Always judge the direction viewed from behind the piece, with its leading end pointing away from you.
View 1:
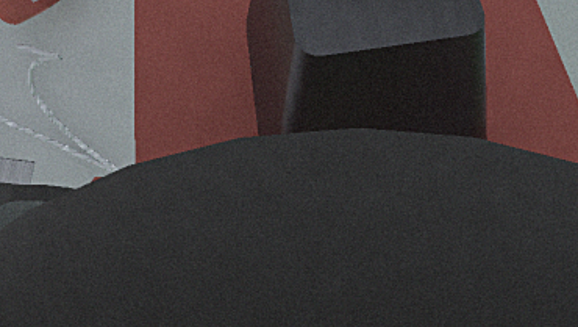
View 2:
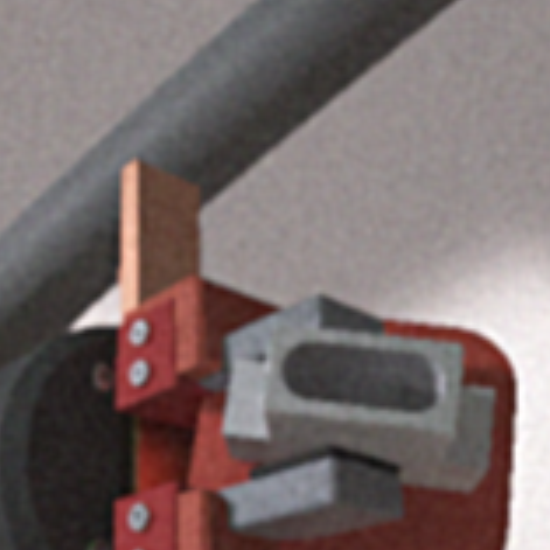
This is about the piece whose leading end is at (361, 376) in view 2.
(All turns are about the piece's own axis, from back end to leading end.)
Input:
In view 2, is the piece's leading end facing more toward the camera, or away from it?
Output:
toward
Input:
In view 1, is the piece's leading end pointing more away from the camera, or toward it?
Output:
away
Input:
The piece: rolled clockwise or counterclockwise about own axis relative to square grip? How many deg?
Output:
counterclockwise, 11°
